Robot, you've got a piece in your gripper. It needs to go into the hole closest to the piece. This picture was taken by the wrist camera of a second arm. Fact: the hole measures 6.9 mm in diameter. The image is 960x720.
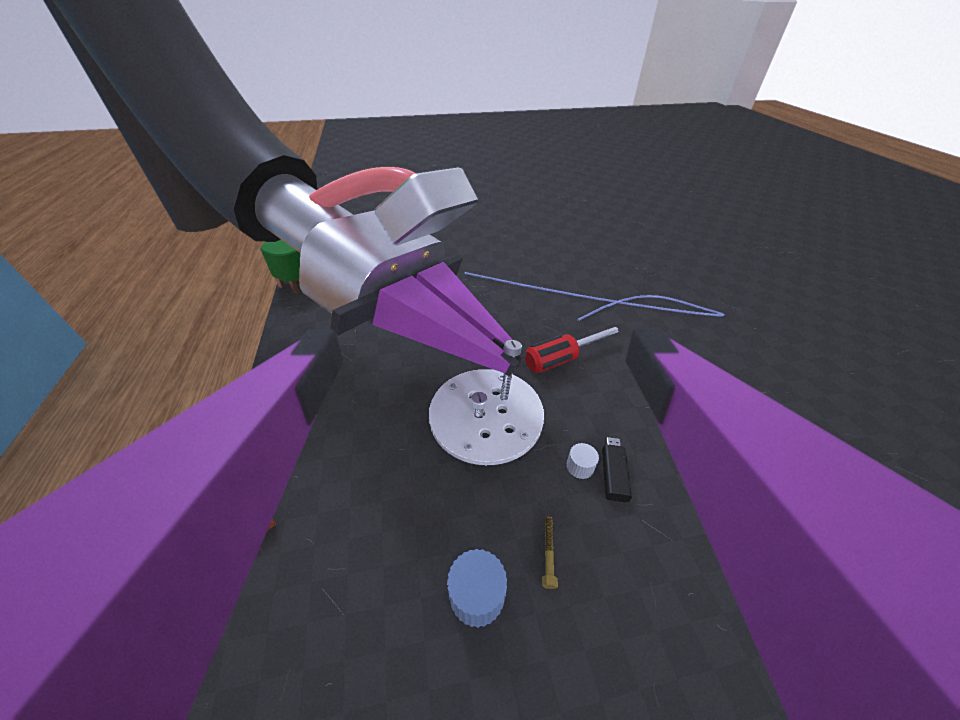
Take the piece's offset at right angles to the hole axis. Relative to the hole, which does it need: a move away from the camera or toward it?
toward

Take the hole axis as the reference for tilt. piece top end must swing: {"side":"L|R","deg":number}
{"side":"L","deg":4}

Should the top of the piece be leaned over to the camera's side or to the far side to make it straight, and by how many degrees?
To the camera's side, 12 degrees.

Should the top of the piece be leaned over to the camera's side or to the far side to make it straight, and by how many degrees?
To the camera's side, 12 degrees.

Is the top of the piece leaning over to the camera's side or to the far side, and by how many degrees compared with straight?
To the far side, 12 degrees.
